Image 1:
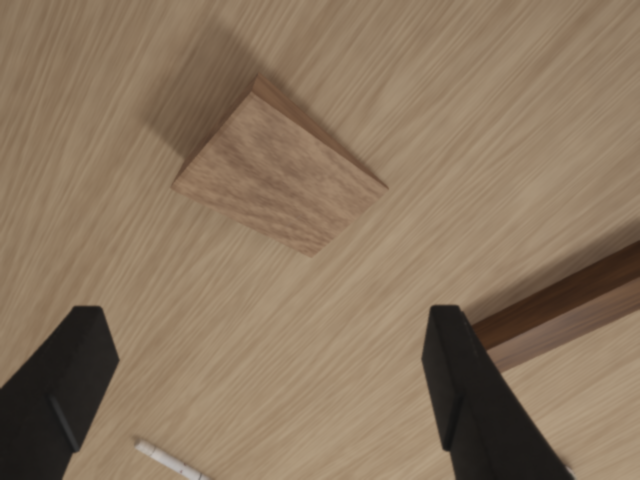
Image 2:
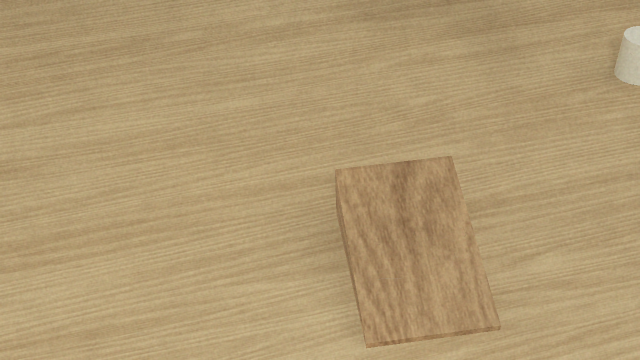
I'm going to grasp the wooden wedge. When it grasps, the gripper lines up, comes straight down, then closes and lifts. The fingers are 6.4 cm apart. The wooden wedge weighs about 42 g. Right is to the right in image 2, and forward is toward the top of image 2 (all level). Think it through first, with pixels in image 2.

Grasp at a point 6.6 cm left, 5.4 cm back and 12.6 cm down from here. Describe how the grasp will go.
Open fingertips: [257, 270] and [378, 346]
Their height above the table: 1.2 cm
Way in: clear.
Between the pads: nothing. They close 0.8 cm short of it.
Answer: The fingers miss it, and close on air.
